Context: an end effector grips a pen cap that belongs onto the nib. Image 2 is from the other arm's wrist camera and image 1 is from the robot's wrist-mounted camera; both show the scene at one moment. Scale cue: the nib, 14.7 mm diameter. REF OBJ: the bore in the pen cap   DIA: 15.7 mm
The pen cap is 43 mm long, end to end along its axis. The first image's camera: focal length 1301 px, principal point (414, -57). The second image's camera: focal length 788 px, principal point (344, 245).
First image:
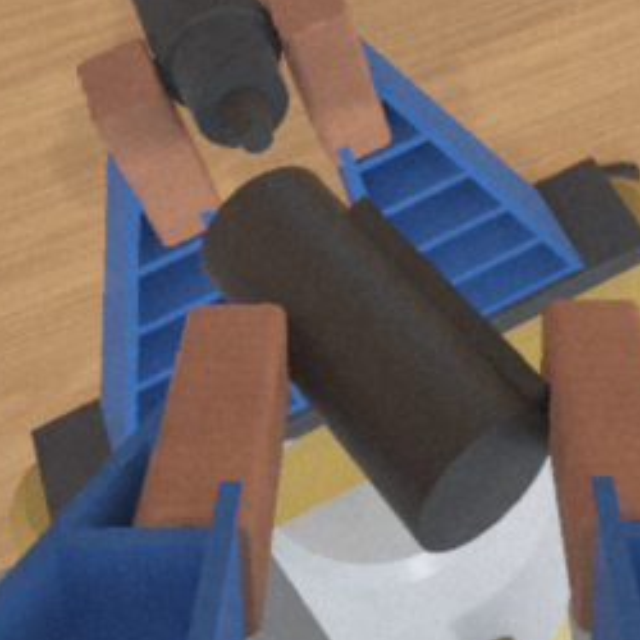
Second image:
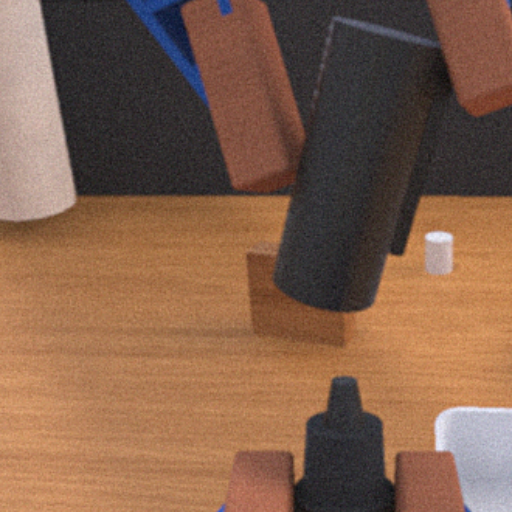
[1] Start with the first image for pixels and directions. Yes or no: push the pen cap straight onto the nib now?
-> No. Swing the pen cap's rear end 14.1° left and 9.0° to the near side, pivoting on its leading end. Move the pen cap 3.5 mm right. Then slide it straight on.
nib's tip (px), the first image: (257, 140)
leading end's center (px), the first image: (263, 225)
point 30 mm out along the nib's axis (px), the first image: (325, 292)
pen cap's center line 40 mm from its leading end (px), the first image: (470, 463)
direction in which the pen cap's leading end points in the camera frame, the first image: [-0.60, -0.46, 0.66]
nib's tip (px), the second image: (344, 380)
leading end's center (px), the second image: (323, 289)
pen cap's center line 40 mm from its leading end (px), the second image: (385, 49)
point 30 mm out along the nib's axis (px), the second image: (344, 204)
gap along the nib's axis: 15.7 mm
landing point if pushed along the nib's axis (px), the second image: (323, 379)
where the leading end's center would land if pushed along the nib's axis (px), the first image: (231, 150)
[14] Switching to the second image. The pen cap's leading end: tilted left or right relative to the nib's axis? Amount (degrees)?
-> left, 13.9°
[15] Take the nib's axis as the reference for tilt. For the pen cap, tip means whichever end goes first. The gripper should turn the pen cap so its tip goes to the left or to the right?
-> So the tip goes to the right.
